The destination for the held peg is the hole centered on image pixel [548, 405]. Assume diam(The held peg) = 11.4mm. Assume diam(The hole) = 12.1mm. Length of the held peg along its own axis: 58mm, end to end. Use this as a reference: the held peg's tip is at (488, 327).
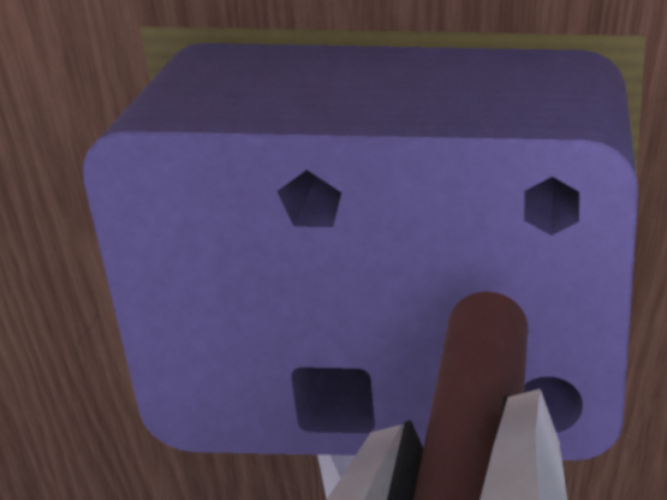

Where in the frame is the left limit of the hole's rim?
(513, 403)

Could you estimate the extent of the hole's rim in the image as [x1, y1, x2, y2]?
[513, 376, 582, 433]

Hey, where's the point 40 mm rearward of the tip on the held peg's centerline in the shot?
(466, 494)

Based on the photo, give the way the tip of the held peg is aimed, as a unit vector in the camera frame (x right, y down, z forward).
[0.02, -0.54, 0.84]

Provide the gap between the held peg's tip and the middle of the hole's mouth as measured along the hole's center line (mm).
23.4 mm

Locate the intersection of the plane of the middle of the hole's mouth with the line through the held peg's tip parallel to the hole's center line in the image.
(496, 252)

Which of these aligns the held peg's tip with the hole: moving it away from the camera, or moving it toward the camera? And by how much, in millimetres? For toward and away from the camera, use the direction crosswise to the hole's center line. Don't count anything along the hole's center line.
away, 28.8 mm

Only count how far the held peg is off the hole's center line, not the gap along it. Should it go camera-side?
No.

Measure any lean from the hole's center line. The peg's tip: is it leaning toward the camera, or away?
away
